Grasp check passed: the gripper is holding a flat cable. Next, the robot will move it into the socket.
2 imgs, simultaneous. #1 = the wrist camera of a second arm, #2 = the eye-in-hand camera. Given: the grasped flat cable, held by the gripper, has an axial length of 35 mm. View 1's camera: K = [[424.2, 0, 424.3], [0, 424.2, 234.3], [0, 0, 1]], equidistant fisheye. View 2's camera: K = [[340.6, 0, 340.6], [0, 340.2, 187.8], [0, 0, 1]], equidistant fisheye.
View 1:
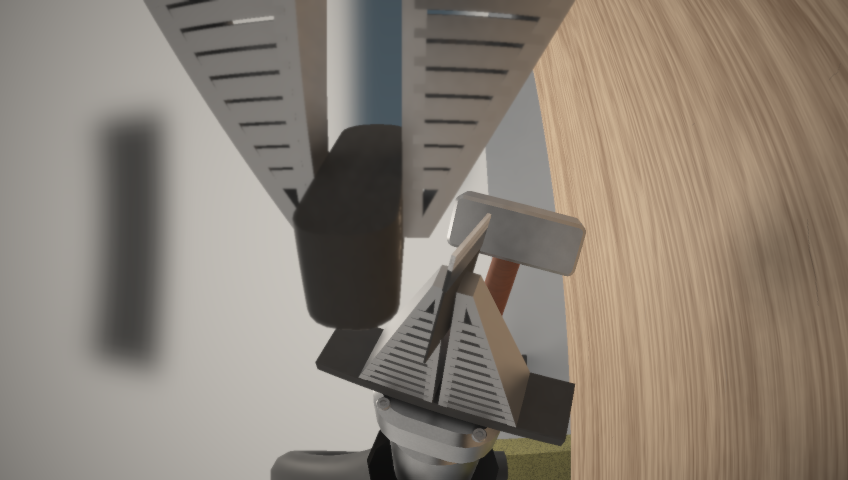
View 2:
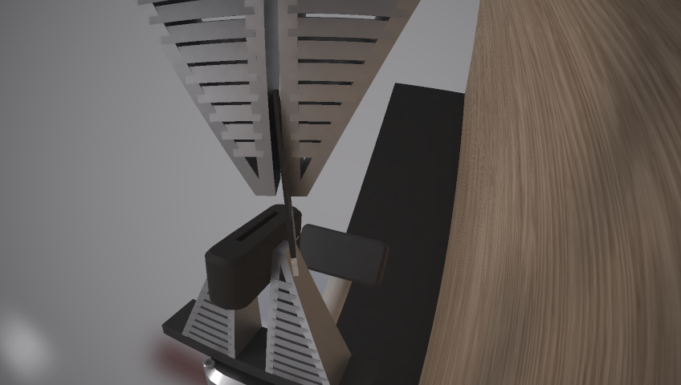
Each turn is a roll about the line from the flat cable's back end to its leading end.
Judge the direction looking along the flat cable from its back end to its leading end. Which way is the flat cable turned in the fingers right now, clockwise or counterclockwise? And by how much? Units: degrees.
Counterclockwise, 7°

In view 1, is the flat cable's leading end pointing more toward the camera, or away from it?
Toward

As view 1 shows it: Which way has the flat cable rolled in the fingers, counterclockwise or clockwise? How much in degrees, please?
Clockwise, 7°

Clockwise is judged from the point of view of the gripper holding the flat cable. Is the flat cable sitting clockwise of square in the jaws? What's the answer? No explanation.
No
